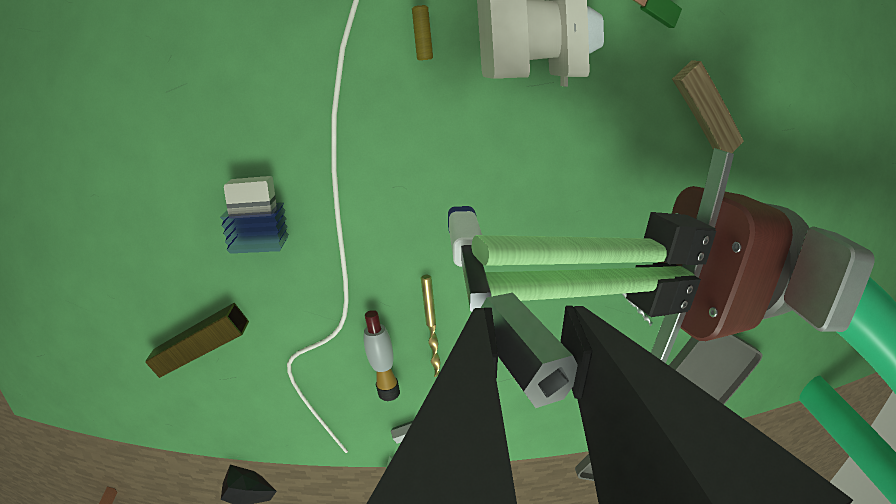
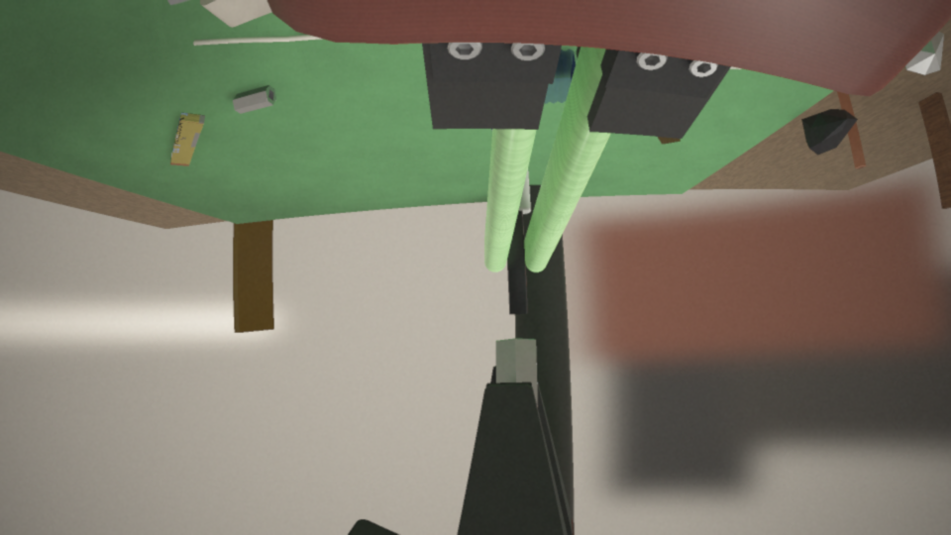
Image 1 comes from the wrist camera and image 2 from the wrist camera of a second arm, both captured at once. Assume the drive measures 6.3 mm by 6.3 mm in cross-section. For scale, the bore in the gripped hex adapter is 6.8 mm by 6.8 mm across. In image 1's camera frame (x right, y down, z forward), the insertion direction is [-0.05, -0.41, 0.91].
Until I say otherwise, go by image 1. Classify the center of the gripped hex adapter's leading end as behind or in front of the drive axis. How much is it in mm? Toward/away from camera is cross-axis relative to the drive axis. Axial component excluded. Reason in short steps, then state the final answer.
Image 1: leading end at (498, 315), drive at (480, 302)
Image 2: leading end at (516, 341), drive at (518, 313)
Let g be the gap along the axis, d the offset away from image 1's camera, and s the offset to the right in image 1
s ≈ 4.0 mm
In image 1 it looks 4.8 mm out along the axis: 0.53 g + 0.85 d - 0.02 s = 4.8
In image 2 it looks 9.7 mm out along the axis: 1.0 g + 0.02 d + 0.08 s = 9.7
Solving: g = 9.4 mm, d = -0.1 mm
Final answer: 0.1 mm in front
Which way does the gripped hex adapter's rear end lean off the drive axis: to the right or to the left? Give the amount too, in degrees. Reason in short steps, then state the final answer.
Leading end at (498, 315)
30 mm back along its center line: (551, 379)
If it were straight, that would be at (517, 385)
The difference has a component of 35.0 px to the right
At about 4.34 px/mm, that's 35.0 / 4.34 = 8.1 mm
Its rear end leans asin(8.1 / 30) = 16° that way, so its leading end points to the left
Final answer: 16° right
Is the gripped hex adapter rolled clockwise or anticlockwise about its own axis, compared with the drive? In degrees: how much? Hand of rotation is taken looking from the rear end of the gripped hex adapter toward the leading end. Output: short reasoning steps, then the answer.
Across its leading end, its midline runs from (478, 329) to (517, 301)
Matched to the drive, that would run from (475, 320) to (519, 310)
So it's rolled about 29° anticlockwise
Final answer: 29° anticlockwise
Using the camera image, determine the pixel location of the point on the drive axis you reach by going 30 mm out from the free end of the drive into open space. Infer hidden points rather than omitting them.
(494, 364)
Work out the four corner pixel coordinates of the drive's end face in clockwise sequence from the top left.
(470, 293), (491, 292), (490, 310), (470, 311)
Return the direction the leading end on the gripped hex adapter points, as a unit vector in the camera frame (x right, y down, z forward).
[-0.33, -0.39, 0.86]
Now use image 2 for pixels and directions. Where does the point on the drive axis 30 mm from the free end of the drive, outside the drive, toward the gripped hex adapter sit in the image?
(521, 395)
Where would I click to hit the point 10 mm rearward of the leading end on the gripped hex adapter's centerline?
(516, 369)
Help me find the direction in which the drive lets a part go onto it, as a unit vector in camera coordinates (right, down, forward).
[-0.04, -1.00, 0.03]
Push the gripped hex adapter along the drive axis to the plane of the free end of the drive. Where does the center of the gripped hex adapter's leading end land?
(515, 314)
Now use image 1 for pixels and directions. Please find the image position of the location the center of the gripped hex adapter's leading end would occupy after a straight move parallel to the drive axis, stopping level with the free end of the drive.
(493, 298)
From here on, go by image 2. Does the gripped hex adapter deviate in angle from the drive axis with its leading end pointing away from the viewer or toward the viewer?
Away
